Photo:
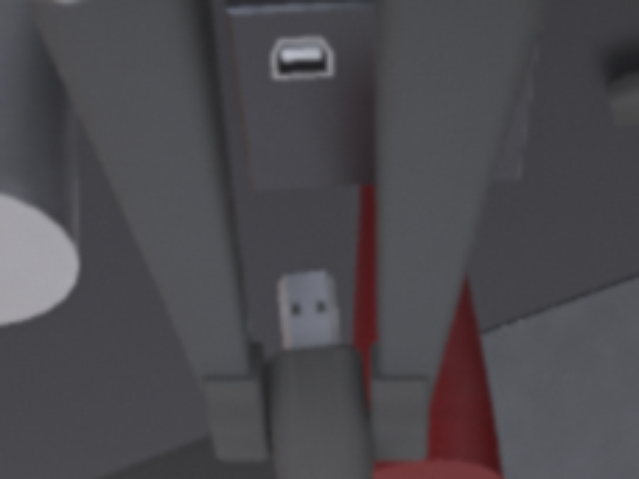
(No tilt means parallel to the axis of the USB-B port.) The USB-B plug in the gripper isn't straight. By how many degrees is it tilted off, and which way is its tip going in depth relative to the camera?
9°, tip toward the camera
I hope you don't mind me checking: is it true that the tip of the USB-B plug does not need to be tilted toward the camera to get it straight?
Yes
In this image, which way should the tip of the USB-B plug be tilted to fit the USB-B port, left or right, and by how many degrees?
Right, 4 degrees
